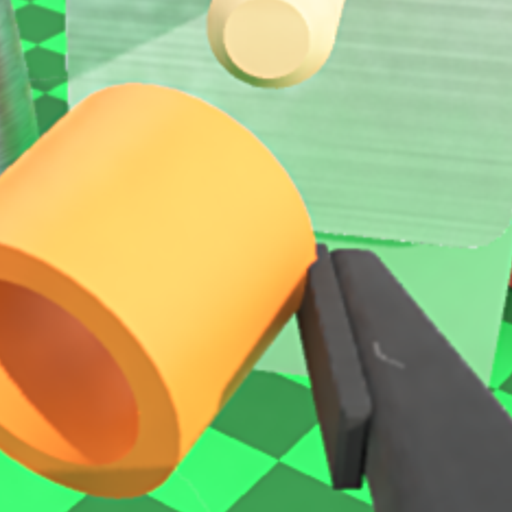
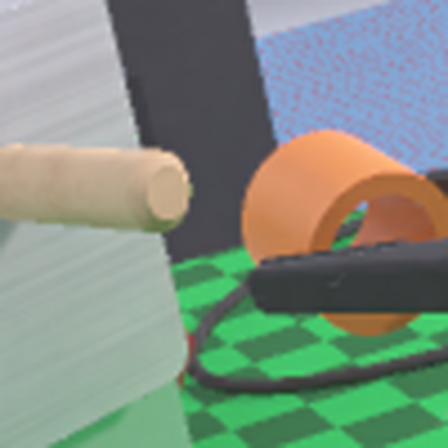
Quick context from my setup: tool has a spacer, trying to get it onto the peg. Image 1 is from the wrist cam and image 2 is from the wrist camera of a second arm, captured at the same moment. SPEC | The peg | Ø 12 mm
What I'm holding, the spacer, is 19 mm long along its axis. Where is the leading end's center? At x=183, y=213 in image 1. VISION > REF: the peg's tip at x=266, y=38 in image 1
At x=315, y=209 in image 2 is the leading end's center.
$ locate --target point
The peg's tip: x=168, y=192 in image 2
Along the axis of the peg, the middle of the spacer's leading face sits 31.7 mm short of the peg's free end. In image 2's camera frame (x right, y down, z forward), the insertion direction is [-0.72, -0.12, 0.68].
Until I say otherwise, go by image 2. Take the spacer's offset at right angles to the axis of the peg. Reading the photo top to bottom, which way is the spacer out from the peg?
Toward the bottom
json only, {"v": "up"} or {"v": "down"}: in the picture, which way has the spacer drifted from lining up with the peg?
{"v": "down"}
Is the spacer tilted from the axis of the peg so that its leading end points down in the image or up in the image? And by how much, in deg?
up, 15°
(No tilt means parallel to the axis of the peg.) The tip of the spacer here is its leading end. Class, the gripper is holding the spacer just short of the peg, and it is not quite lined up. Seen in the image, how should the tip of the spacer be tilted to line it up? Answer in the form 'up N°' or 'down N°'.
down 15°
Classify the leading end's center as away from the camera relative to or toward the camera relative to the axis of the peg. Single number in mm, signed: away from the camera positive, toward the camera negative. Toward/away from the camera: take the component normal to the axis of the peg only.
-1.5
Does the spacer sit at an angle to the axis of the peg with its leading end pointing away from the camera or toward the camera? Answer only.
away
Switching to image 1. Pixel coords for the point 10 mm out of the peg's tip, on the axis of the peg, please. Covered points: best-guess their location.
x=250, y=85
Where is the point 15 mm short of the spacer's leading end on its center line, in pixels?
x=70, y=337
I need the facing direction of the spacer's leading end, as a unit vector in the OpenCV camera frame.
[0.52, -0.63, 0.58]
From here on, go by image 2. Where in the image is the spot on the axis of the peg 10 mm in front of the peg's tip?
x=214, y=195
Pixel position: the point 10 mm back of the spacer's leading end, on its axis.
x=349, y=232
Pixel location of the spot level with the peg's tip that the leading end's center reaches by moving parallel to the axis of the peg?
x=160, y=199
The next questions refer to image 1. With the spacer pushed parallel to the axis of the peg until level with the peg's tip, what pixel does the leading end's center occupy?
x=247, y=40
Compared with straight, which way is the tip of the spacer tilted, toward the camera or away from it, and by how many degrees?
Toward the camera, 14°
